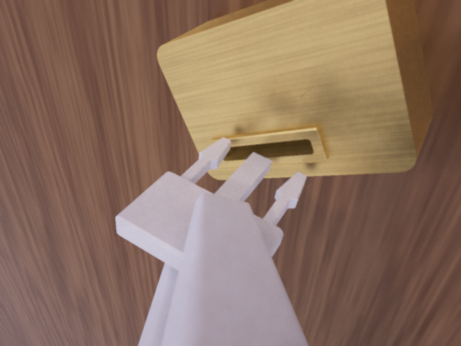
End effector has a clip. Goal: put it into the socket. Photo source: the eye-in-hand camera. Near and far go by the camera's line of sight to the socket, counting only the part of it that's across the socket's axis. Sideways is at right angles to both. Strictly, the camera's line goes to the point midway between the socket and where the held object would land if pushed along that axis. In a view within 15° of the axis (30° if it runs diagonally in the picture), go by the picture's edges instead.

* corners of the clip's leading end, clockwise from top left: (222, 136), (307, 175), (303, 185), (220, 146)
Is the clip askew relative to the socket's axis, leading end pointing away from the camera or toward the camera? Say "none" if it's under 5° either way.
none
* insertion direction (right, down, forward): [0.50, -0.53, 0.69]
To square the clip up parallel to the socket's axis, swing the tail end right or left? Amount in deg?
0°
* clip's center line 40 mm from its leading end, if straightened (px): (190, 242)
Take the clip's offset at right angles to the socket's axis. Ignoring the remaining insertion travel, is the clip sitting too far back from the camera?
Yes.
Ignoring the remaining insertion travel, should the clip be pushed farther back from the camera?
No.
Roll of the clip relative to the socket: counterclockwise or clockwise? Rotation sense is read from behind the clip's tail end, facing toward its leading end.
clockwise
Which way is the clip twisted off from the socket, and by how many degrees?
Clockwise, 33°
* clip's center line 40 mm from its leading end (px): (190, 242)
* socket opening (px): (262, 151)
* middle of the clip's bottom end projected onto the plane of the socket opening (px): (265, 157)
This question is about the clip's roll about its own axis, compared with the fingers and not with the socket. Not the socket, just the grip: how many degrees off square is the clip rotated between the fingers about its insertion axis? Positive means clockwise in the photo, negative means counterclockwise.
-18°
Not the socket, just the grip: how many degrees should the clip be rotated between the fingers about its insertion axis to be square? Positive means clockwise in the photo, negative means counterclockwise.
18°
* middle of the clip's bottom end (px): (262, 160)
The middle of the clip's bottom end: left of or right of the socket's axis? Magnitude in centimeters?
right, 0.2 cm
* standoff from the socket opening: 0.2 cm
